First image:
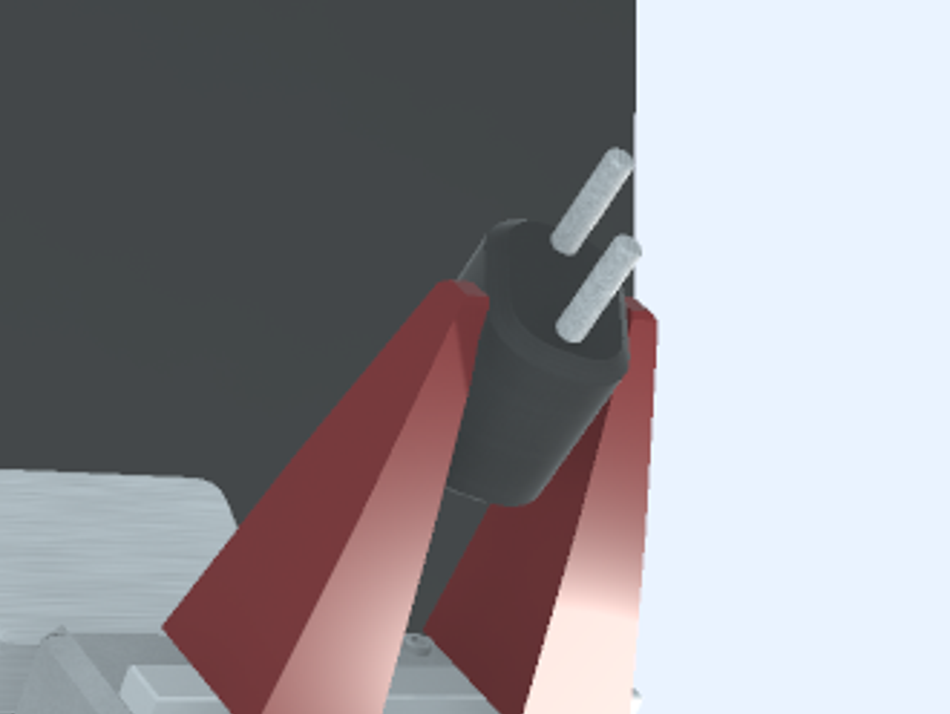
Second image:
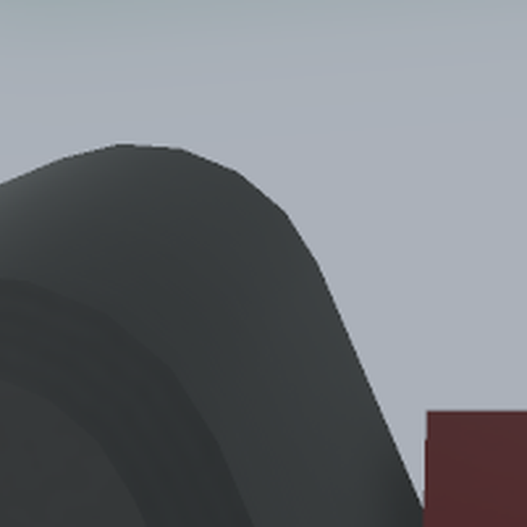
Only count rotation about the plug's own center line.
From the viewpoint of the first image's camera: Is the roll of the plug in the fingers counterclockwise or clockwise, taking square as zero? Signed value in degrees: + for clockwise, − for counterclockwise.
23
